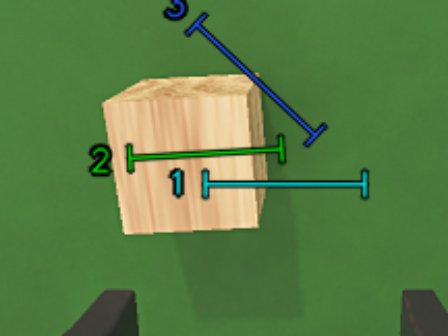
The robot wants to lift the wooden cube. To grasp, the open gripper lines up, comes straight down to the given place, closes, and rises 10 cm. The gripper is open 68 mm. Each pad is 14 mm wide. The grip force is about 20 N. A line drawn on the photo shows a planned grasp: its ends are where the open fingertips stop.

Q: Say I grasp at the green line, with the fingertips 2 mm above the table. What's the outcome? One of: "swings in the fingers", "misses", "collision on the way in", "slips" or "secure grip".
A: secure grip
